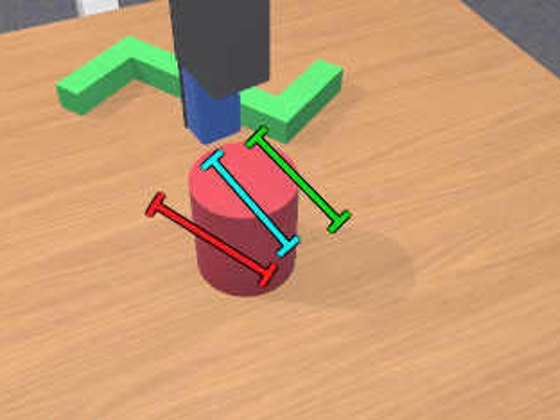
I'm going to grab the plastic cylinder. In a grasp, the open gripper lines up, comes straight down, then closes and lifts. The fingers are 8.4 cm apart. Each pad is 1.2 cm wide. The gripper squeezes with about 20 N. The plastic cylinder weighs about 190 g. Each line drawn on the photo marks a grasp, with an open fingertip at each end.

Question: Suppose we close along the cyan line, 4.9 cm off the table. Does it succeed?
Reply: Yes
